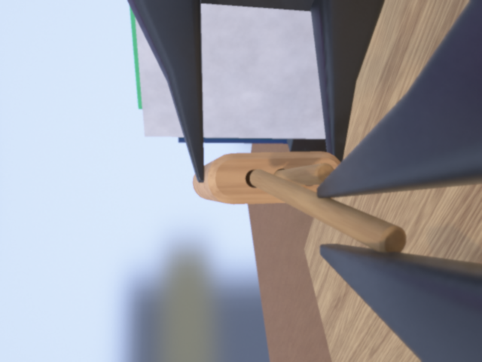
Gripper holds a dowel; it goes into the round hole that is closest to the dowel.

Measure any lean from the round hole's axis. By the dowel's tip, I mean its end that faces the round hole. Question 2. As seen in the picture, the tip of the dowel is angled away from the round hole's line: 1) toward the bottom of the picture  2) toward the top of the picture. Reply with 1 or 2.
2
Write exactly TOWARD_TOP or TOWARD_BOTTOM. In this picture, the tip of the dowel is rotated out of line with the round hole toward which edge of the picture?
TOWARD_TOP
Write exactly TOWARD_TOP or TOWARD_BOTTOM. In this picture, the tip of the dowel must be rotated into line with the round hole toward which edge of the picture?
TOWARD_BOTTOM
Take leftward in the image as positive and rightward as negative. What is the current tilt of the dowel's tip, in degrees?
8°
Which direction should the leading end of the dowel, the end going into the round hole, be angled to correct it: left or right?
right
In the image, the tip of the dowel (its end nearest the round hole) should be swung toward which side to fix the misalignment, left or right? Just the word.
right
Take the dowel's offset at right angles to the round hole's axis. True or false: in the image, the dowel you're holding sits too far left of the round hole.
True
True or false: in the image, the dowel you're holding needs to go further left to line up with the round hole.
False
